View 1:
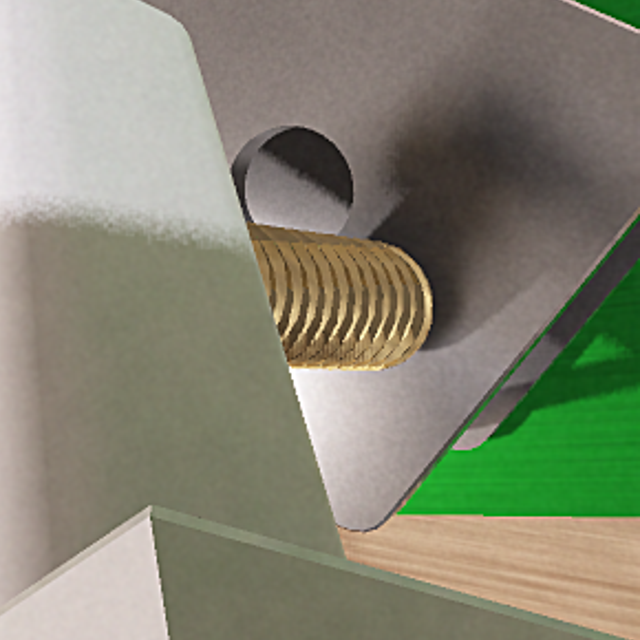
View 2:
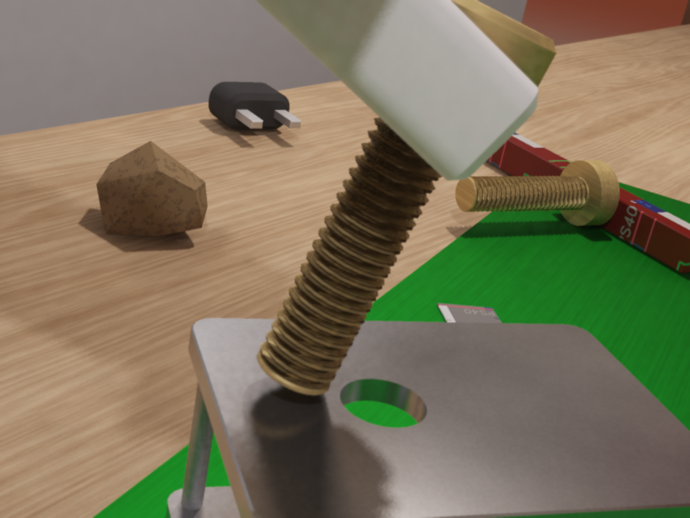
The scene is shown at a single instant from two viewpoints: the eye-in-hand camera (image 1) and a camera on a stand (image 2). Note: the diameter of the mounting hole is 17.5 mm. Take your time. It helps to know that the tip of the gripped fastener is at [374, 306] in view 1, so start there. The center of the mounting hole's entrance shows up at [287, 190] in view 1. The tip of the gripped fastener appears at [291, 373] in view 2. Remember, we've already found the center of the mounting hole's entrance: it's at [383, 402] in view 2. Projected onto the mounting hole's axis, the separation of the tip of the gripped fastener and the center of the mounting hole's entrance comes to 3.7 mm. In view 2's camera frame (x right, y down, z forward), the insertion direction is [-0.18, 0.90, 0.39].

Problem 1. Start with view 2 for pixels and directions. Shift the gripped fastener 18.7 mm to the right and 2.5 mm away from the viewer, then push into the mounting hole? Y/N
No. Swing the gripped fastener's tail end 15 degrees to the left and 7 degrees toward the viewer, pivoting on its tip. Then make that move, and slide it straight in.
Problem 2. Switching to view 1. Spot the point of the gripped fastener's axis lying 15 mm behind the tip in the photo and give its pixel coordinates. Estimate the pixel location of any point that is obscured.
[295, 299]
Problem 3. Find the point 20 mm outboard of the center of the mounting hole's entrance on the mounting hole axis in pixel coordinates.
[214, 197]
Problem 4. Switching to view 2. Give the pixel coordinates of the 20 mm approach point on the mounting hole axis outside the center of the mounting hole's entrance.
[403, 312]
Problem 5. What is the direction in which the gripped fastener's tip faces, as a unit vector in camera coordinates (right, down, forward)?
[-0.44, 0.85, 0.28]
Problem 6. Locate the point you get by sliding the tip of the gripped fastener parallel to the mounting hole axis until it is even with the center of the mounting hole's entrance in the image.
[288, 389]
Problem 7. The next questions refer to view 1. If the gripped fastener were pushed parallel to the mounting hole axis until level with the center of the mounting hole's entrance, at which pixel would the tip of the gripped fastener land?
[385, 302]
